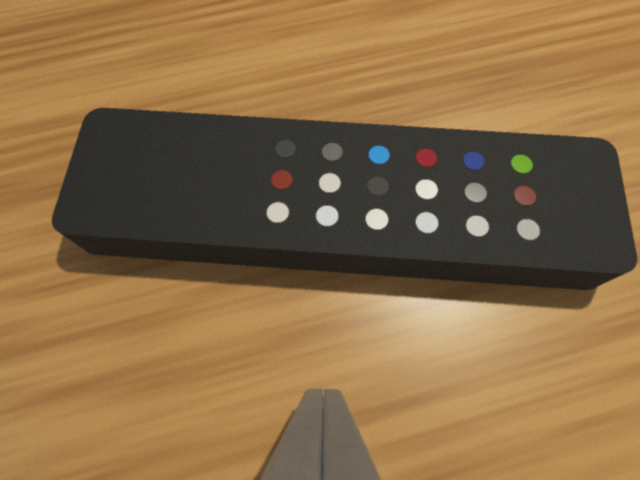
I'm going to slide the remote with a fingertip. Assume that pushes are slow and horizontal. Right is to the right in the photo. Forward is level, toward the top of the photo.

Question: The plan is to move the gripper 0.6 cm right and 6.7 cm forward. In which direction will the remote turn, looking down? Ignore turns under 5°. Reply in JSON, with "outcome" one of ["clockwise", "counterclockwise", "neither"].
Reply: {"outcome": "neither"}
